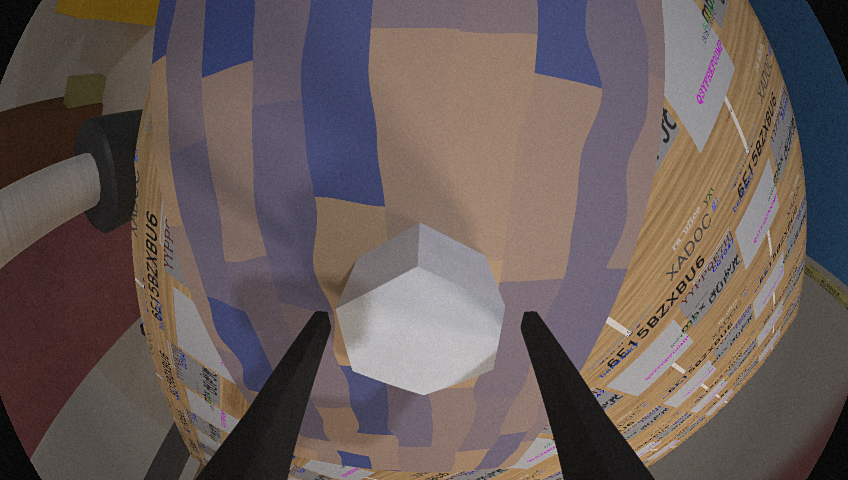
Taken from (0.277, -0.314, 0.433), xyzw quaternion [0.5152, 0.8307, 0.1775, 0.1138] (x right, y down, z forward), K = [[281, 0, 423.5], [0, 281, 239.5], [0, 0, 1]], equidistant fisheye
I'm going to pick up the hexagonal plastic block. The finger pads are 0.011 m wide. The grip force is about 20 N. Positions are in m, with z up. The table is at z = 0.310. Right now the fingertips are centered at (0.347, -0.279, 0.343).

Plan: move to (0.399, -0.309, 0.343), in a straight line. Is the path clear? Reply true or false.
false

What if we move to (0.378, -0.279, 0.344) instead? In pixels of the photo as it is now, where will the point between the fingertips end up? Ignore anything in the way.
(396, 365)

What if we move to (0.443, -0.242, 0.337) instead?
(412, 425)

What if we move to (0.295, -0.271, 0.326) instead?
(499, 210)
